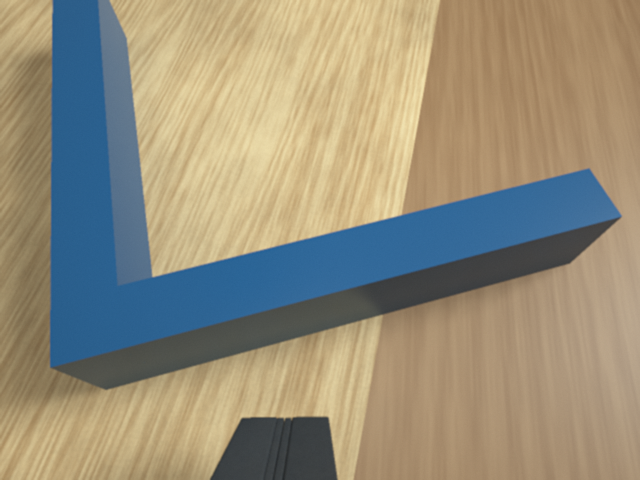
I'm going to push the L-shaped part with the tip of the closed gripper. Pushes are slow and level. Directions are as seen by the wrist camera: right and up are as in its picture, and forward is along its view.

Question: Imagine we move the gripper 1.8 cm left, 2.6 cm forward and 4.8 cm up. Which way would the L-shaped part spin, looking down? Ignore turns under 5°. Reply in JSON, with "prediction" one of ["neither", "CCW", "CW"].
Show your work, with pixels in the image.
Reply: The push goes from (285, 455) to (228, 242).
In the image, it goes mostly up.
The center of mass is at (215, 202). Projected to the push's height, it's at (209, 188).
The push's line passes through the center of mass.
Pushing up, through the center of mass, slides it with almost no turn.
Answer: {"prediction": "neither"}

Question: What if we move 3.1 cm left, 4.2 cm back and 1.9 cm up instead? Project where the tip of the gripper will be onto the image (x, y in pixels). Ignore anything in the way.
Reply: (32, 463)

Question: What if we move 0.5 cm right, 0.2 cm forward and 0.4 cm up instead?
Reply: (309, 434)

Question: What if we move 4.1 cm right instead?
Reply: (466, 455)

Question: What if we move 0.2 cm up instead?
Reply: (285, 445)
